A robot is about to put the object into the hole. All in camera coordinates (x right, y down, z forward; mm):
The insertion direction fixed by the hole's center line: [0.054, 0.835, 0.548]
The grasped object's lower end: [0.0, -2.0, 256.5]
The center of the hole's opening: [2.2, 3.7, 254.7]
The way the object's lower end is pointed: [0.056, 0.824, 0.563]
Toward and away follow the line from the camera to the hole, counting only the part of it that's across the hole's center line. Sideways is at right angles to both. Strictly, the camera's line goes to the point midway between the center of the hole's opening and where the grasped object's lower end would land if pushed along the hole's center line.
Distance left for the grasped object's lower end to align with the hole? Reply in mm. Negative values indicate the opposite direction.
-1.9

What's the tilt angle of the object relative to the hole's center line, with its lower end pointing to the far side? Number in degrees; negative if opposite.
1

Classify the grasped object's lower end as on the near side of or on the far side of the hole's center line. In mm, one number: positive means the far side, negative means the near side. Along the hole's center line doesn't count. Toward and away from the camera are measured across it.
4.7

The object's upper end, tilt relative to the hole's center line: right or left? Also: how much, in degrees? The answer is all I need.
0 degrees
